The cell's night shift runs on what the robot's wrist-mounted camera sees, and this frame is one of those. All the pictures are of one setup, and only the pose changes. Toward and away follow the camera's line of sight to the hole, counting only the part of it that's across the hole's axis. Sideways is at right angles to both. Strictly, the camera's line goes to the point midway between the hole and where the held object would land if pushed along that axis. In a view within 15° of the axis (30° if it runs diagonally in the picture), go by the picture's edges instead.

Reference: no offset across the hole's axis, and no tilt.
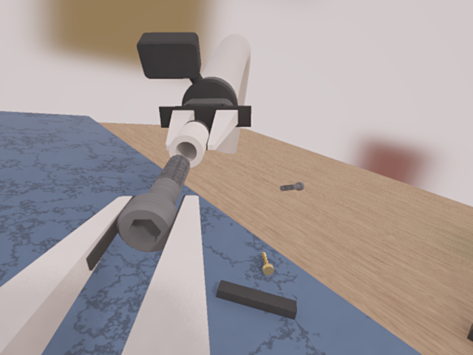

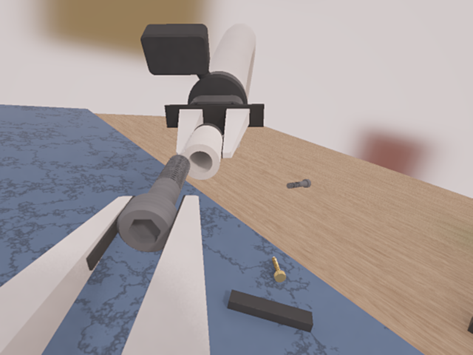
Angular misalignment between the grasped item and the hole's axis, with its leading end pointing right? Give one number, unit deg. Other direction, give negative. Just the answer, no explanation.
1
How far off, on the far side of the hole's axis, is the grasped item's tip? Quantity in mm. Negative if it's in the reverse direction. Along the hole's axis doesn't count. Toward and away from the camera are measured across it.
4.5
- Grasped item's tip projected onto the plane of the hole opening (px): (180,162)
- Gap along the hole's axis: 2.5 mm

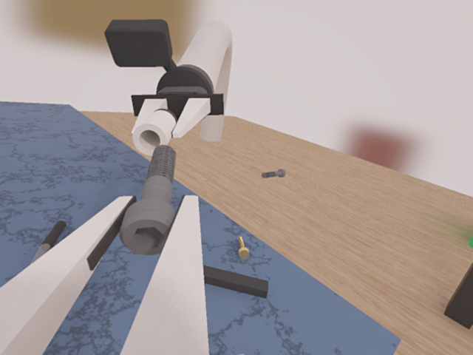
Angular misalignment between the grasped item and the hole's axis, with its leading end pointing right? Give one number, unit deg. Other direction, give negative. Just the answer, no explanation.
-5
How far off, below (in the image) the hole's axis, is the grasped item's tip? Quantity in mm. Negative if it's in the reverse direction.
-2.1
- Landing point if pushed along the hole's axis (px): (174,136)
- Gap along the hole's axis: 30.3 mm

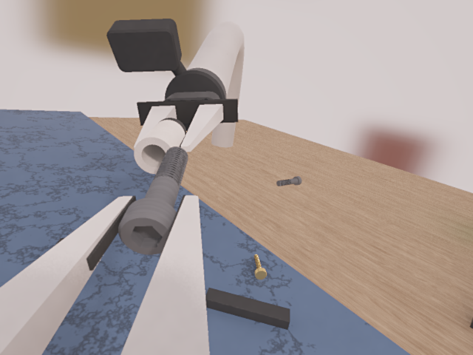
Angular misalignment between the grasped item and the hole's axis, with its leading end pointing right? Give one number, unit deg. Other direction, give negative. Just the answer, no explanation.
-1
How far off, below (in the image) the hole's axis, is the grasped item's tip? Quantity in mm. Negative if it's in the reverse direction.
-0.3
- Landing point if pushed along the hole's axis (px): (177,155)
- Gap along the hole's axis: 1.3 mm

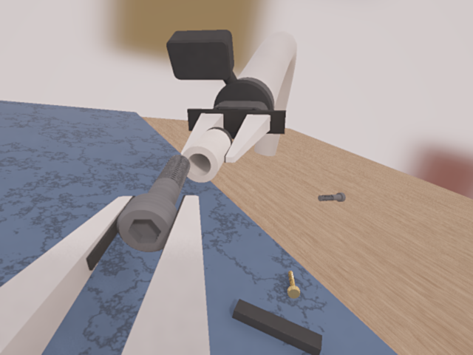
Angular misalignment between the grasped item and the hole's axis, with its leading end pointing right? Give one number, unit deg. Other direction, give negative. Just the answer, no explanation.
-10
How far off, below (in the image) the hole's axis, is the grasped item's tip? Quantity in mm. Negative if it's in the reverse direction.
-0.5
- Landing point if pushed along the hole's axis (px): (181,162)
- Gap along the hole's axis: 2.8 mm

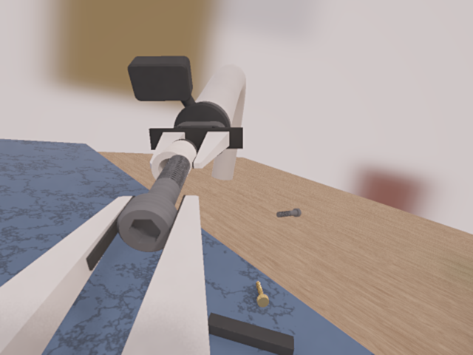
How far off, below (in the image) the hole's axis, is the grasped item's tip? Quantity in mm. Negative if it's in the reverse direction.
-5.2
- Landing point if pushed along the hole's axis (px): (182,160)
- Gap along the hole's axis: 9.2 mm

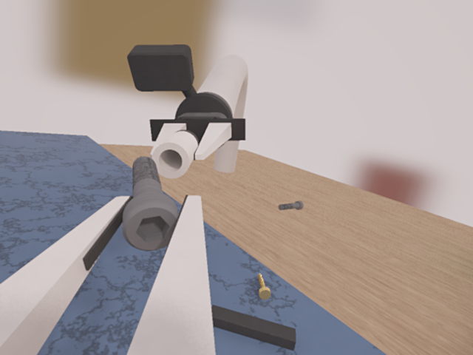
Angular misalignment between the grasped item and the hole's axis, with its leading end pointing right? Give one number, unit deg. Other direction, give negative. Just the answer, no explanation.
-20
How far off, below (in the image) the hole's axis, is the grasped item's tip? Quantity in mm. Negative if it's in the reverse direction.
0.4
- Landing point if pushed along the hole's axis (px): (149,161)
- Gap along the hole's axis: 9.6 mm

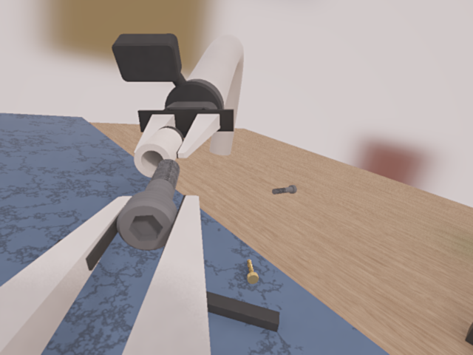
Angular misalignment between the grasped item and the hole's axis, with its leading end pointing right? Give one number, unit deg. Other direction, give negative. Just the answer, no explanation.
-6
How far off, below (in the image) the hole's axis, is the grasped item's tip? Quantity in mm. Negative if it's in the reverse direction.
0.4
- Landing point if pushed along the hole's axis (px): (173,161)
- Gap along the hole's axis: 11.0 mm
